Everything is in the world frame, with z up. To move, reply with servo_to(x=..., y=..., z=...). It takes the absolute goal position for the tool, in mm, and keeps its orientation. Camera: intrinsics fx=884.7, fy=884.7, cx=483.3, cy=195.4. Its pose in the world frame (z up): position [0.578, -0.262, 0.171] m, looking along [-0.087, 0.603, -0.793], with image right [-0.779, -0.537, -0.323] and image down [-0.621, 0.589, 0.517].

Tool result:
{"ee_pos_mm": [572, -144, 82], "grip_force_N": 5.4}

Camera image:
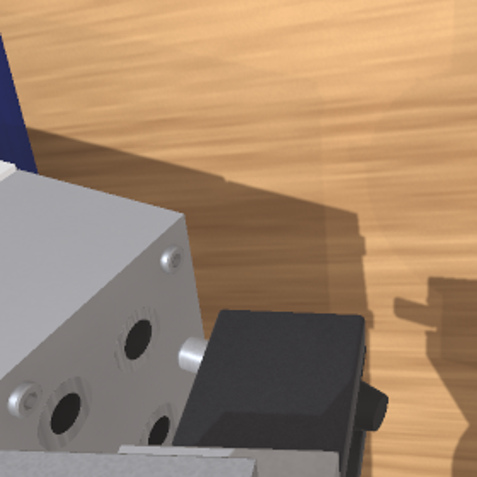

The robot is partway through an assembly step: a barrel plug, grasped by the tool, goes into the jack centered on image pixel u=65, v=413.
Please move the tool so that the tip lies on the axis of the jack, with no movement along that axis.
servo_to(x=572, y=-144, z=100)
